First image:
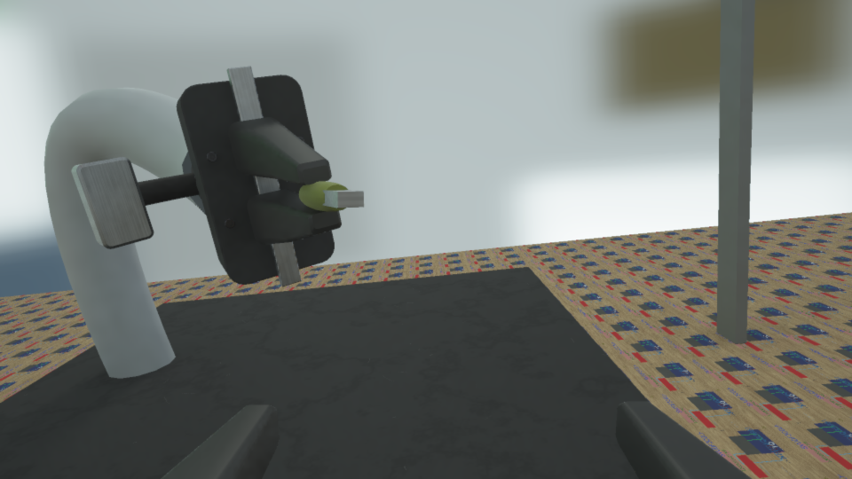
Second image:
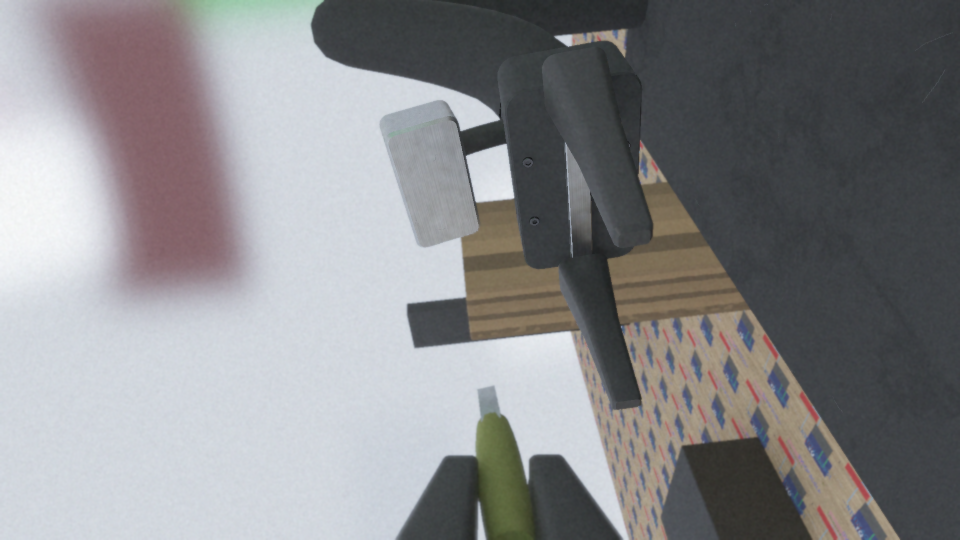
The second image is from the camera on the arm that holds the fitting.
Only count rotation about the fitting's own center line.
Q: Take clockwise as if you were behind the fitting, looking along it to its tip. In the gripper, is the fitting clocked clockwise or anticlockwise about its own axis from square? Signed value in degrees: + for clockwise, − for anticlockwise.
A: -11.5
